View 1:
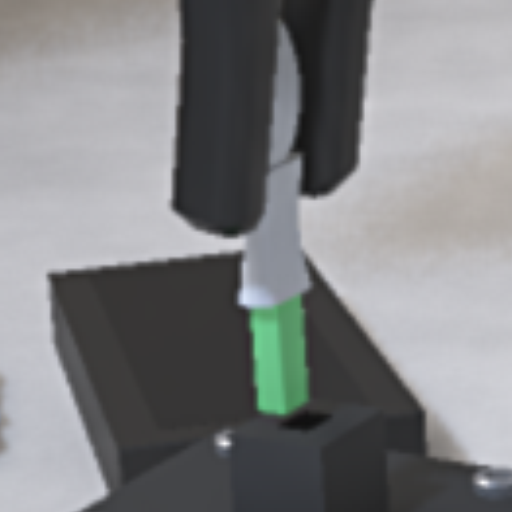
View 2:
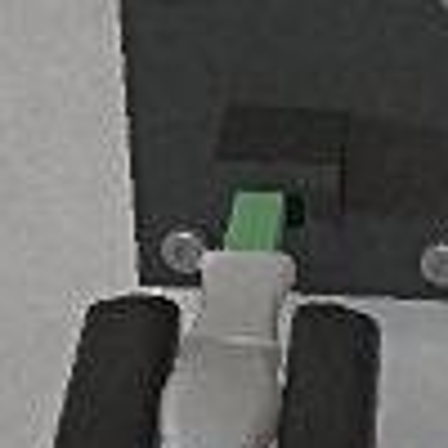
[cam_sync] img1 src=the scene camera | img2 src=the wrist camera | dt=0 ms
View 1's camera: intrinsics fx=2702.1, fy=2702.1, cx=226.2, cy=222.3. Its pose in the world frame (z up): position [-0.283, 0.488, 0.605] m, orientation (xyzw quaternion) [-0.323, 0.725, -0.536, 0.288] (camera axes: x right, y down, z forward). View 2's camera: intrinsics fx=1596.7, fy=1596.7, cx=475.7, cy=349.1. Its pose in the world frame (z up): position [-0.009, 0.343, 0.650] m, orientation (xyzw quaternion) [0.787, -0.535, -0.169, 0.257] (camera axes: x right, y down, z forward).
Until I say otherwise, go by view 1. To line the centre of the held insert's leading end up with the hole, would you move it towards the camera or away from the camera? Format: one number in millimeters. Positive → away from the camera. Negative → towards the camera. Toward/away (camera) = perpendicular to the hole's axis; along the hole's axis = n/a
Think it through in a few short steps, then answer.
View 1: tip at (283, 405), hole at (305, 421)
View 2: tip at (260, 205), hole at (276, 211)
Let g be the gap along the axis, d the offset away from view 1's camera, and s the offset to the right in view 1
s ≈ -2.1 mm
In view 1 it looks 1.7 mm out along the axis: 0.94 g + 0.33 d = 1.7
In view 2 it looks -0.2 mm out along the axis: 0.52 g - 0.57 d + 0.63 s = -0.2
Solving: g = 1.9 mm, d = -0.2 mm
Answer: 0.2
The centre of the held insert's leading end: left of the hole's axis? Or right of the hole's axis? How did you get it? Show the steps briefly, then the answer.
Tip at (283, 405), hole at (305, 421)
Gap along the axis ≈ 1.8 mm
Pushed straight in, it lands at (284, 423)
Its miss has a component of 21.2 px left
Scale that way ≈ 10.25 px/mm
Offset = 21.2 / 10.25 = 2.1 mm
Answer: left
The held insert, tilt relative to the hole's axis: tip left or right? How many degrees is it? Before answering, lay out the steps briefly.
Tip at (283, 405)
20 mm back along its center line: (269, 207)
If it were straight, that would be at (269, 207)
The difference has a component of 0.0 px right
At about 10.48 px/mm, that's 0.0 / 10.48 = 0.0 mm
Its back end leans asin(0.0 / 20) = 0° that way
Answer: 0 degrees
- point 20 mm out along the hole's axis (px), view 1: (292, 223)
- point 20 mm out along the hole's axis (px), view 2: (255, 329)
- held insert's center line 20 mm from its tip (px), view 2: (237, 326)
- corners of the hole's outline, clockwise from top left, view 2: (249, 192), (303, 195), (303, 229), (250, 226)
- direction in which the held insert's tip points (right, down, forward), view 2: [-0.01, -0.59, 0.81]
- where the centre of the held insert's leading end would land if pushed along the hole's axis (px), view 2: (262, 196)
